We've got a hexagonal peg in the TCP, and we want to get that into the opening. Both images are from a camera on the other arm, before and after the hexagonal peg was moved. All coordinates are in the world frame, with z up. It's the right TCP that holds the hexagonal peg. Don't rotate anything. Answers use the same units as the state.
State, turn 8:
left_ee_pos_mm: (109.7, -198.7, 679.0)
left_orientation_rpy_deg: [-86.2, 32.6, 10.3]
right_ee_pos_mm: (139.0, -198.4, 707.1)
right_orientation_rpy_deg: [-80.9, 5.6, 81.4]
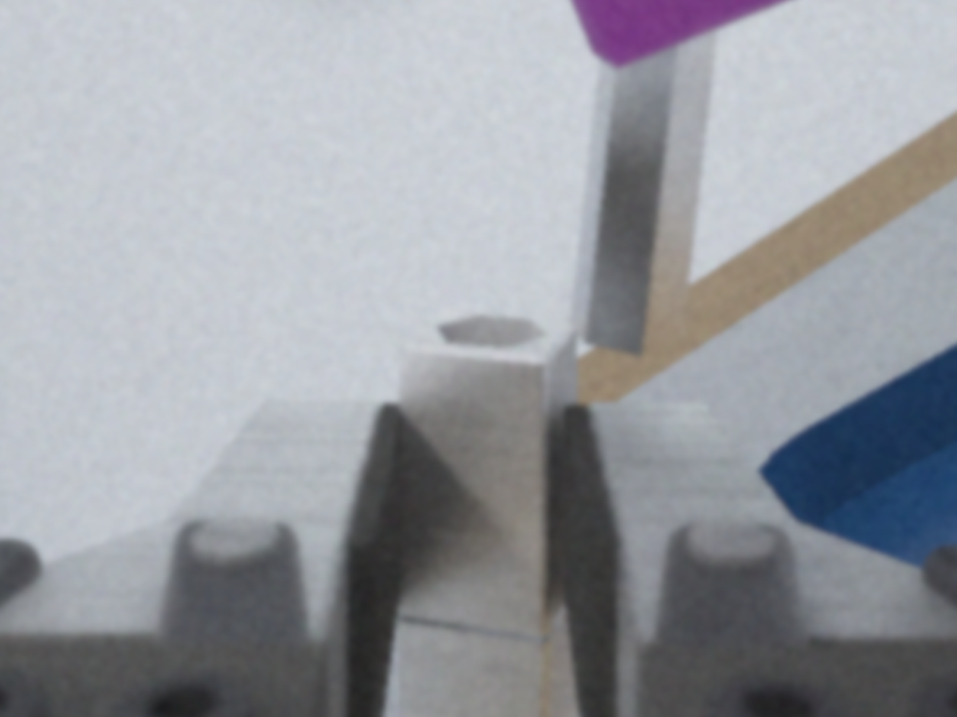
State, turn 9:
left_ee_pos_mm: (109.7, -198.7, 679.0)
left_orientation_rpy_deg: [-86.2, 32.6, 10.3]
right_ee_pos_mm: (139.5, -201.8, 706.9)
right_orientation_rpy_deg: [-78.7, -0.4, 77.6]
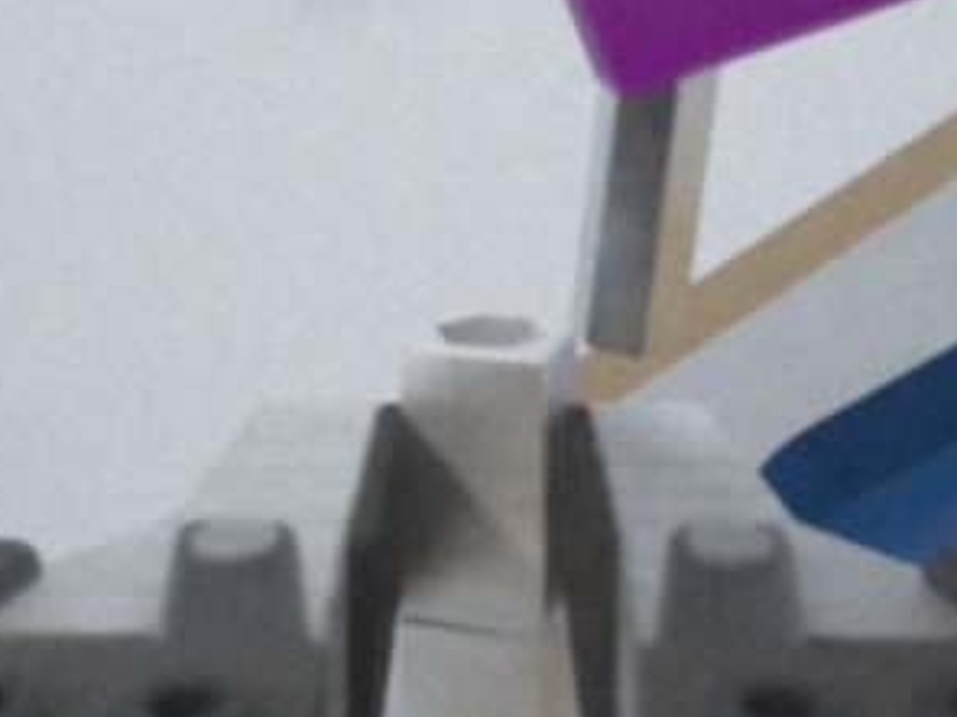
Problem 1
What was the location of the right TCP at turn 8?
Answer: (139.0, -198.4, 707.1)
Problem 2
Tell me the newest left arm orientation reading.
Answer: [-86.2, 32.6, 10.3]
